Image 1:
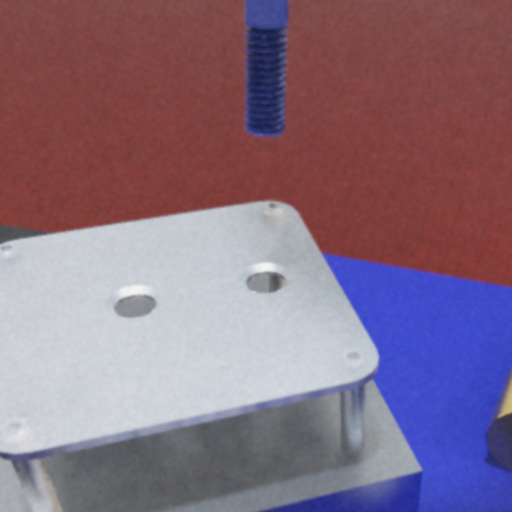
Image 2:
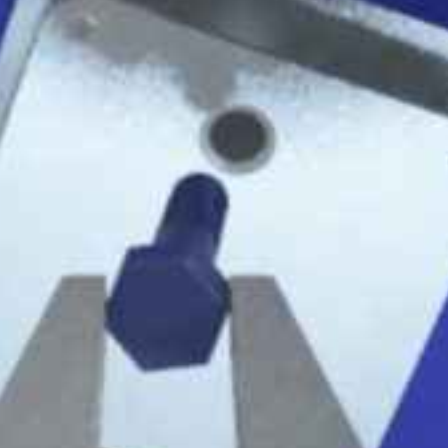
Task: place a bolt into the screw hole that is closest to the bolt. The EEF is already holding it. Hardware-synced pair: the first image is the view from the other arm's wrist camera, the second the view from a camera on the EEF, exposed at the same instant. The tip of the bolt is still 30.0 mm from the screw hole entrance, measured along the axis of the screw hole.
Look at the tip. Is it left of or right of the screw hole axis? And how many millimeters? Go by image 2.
4 mm left
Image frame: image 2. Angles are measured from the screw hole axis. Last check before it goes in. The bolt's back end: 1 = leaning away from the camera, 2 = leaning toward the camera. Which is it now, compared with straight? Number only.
2
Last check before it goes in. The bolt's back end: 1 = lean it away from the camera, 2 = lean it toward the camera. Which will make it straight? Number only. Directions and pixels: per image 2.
1
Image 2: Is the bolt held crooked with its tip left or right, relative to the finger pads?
Right
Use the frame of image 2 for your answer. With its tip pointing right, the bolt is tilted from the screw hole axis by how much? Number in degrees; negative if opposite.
3
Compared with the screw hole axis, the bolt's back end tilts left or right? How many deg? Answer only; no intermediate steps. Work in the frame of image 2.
3° left
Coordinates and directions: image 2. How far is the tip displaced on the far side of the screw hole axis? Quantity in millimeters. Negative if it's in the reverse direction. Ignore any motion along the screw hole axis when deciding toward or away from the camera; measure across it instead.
-5
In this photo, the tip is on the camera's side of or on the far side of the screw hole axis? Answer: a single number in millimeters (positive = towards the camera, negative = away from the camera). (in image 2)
5
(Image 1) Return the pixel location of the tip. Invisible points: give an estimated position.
(264, 130)
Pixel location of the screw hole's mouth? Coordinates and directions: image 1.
(265, 277)
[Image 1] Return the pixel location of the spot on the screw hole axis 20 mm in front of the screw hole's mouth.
(258, 193)
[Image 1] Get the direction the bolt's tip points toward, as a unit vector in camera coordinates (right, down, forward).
[-0.08, 0.80, 0.60]
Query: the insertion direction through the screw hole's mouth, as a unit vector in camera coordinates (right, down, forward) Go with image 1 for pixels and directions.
[0.00, 0.72, 0.69]
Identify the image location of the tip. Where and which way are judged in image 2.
(199, 199)
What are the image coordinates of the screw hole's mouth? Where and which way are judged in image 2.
(237, 140)
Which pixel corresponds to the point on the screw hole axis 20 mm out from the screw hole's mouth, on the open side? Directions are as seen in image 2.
(233, 200)
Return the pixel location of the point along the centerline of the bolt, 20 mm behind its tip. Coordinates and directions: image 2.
(183, 254)
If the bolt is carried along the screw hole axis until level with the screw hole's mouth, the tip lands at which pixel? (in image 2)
(210, 108)
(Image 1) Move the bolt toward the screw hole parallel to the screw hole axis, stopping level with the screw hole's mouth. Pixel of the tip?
(274, 262)
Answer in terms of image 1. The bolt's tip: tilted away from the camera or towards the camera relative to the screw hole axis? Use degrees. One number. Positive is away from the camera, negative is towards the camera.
-6
